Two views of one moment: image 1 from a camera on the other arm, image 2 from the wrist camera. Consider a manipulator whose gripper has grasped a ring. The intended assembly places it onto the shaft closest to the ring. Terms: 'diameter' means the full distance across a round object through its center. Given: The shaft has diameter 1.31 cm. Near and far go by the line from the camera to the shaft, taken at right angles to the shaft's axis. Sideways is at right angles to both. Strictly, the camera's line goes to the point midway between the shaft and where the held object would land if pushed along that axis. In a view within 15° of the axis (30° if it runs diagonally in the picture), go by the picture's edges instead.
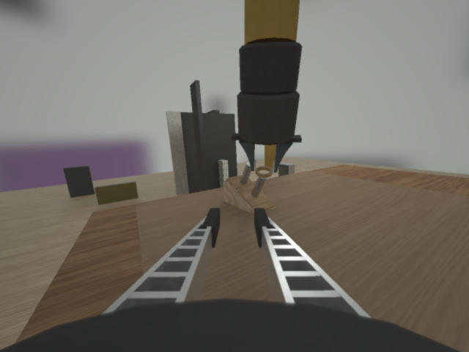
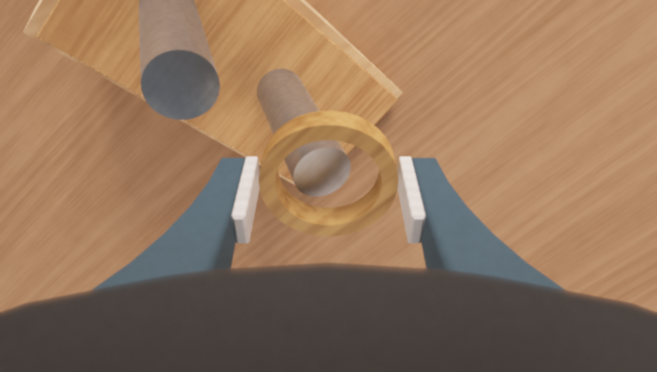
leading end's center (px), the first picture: (263,173)
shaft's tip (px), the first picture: (262,176)
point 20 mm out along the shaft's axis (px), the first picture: (267,166)
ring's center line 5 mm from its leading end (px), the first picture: (264,170)
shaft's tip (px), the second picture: (322,172)
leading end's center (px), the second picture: (328,168)
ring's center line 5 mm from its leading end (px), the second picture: (328,183)
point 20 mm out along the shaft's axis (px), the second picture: (354,234)
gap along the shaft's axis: 0.0042 m
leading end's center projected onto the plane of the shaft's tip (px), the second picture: (322,157)
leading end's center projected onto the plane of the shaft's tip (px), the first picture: (262,175)
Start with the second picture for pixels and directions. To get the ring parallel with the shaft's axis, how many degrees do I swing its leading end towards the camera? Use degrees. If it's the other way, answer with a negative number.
7.9
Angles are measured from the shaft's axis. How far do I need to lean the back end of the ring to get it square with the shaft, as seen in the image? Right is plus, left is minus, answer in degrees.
16.1°
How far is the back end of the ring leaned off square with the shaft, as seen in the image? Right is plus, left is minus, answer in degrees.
-16.1°
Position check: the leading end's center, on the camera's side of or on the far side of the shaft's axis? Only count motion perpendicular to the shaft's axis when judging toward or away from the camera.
camera's side
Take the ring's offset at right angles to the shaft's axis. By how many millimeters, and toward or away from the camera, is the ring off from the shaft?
3.8 mm toward the camera.
